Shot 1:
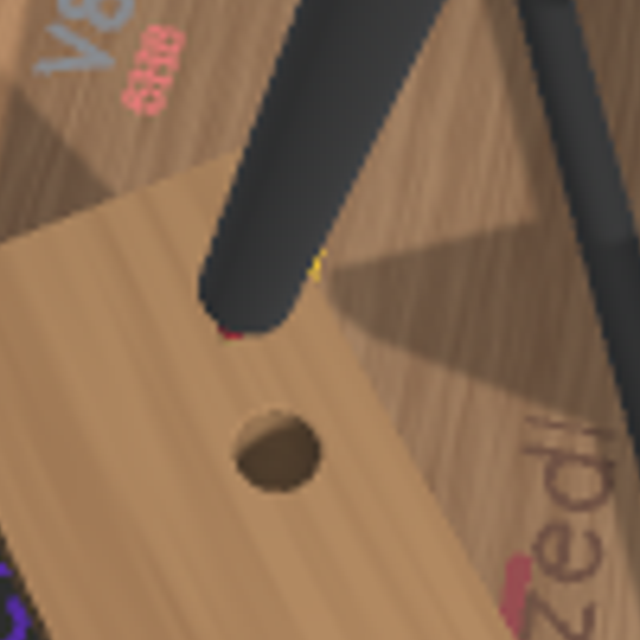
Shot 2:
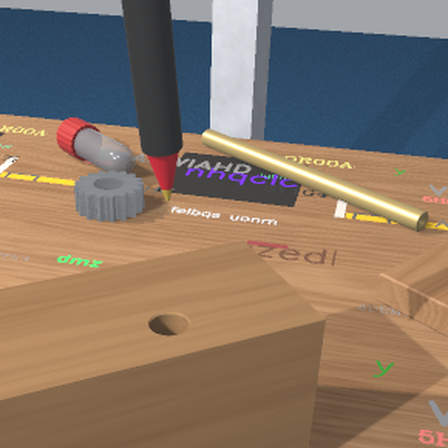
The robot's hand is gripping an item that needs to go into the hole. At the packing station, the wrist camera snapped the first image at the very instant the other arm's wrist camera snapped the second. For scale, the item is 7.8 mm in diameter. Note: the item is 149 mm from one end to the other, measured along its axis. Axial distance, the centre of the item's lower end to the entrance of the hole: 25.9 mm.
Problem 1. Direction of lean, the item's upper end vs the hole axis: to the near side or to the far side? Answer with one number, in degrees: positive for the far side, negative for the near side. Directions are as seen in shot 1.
-4
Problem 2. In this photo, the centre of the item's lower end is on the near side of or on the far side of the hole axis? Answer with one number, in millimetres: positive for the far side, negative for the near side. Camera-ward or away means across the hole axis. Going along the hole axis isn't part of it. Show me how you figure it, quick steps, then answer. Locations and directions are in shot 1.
Shot 1: leading end at (226, 339), hole at (276, 449)
Shot 2: leading end at (168, 199), hole at (169, 323)
Let g be the gap along the axis, d the offset away from shot 1's camera, and s the offset to the right in shot 1
s ≈ -4.6 mm
In shot 1 it looks 8.9 mm out along the axis: 0.36 g + 0.93 d + 0.03 s = 8.9
In shot 2 it looks 24.0 mm out along the axis: 0.83 g - 0.05 d - 0.56 s = 24.0
Solving: g = 25.8 mm, d = -0.3 mm
Answer: -0.3
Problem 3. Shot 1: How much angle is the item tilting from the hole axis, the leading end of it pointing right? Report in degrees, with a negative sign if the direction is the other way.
-8
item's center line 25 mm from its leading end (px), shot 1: (275, 221)
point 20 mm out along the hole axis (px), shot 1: (279, 364)
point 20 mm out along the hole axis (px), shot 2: (168, 237)
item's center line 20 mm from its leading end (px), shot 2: (157, 102)
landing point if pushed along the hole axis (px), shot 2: (169, 311)
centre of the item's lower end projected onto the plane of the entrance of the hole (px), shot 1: (228, 452)
